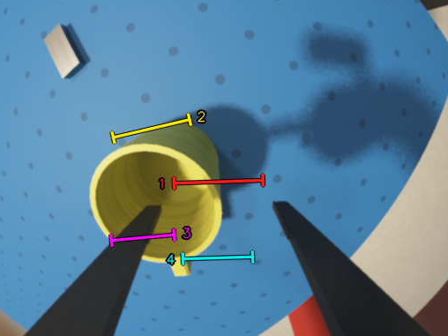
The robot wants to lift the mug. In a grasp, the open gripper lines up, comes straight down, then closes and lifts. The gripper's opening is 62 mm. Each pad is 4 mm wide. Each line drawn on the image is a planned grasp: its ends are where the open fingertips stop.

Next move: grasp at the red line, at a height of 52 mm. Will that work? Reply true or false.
true
